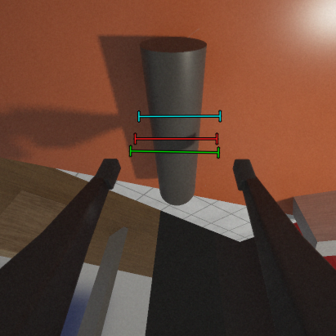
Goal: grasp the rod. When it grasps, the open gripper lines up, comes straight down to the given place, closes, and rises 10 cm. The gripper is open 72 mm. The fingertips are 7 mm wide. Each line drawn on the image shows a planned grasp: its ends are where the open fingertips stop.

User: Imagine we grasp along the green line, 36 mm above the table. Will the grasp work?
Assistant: No.
